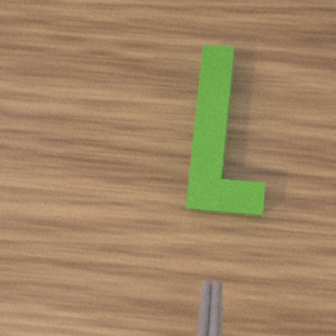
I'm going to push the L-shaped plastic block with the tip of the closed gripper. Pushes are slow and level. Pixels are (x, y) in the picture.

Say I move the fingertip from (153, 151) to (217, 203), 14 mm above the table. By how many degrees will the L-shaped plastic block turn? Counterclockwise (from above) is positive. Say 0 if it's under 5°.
18
